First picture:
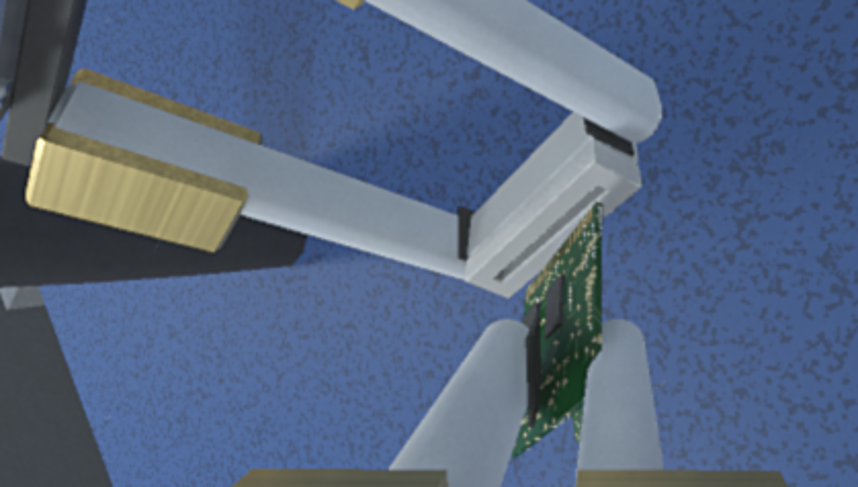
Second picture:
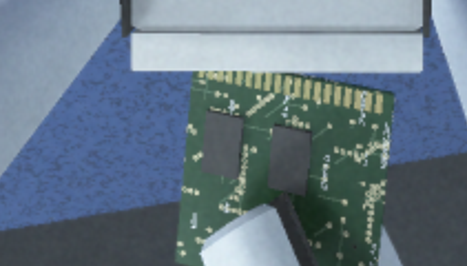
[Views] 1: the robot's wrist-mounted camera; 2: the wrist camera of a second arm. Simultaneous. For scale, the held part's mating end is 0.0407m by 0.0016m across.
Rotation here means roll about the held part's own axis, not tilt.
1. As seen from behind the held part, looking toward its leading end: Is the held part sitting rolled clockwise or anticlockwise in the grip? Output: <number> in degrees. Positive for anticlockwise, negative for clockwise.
-28
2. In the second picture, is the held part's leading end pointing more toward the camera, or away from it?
Toward
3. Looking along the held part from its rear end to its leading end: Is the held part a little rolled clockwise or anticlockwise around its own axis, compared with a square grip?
Clockwise
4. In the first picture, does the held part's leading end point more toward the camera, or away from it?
Away
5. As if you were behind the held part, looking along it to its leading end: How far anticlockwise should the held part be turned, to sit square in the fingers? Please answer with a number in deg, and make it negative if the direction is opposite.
+28
